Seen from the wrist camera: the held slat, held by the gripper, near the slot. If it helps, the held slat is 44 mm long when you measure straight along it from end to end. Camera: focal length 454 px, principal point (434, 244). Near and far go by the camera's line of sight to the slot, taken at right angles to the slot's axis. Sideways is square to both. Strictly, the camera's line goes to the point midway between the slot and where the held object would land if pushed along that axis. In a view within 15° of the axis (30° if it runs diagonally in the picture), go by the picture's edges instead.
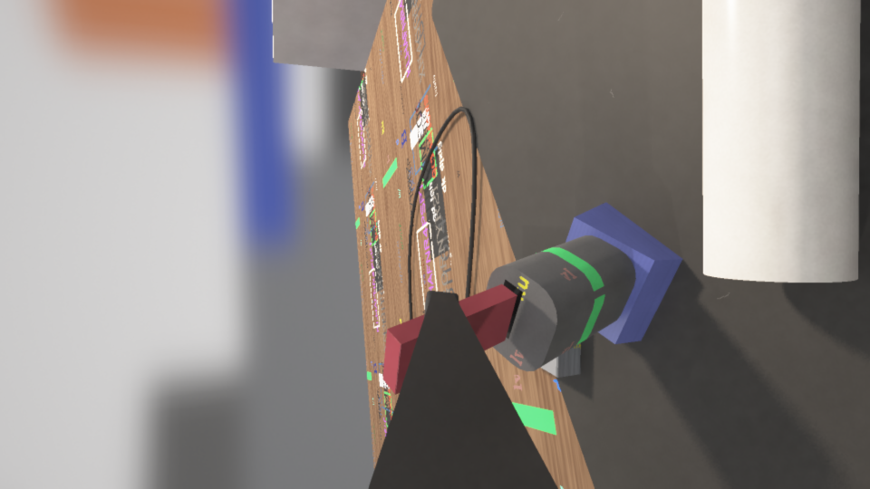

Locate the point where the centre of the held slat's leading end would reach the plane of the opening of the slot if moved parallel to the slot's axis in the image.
(510, 309)

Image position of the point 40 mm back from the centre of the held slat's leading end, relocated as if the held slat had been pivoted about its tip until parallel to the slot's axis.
(406, 357)

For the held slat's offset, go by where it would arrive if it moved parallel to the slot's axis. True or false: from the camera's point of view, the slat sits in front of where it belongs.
True

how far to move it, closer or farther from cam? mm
farther, 2 mm

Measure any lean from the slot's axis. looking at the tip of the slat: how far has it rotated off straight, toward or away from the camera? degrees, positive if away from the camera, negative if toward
-2°

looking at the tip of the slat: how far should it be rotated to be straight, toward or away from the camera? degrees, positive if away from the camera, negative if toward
+2°

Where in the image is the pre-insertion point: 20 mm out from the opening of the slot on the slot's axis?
(463, 329)

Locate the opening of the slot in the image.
(506, 309)

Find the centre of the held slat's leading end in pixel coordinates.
(504, 312)

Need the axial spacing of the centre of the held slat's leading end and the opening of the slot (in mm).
3 mm
